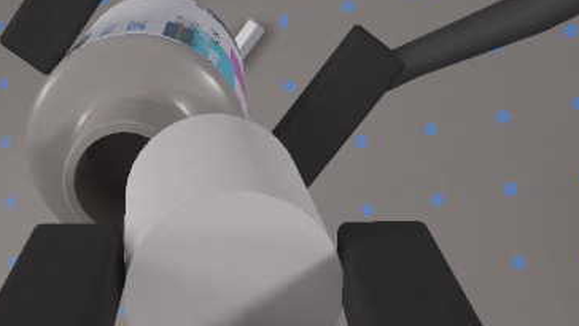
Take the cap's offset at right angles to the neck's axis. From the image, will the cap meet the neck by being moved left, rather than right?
Yes
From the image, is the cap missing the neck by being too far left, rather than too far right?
No
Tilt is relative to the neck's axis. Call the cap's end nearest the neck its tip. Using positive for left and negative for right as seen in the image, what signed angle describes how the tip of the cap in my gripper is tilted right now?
5.2°
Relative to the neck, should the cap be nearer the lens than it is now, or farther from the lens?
Farther
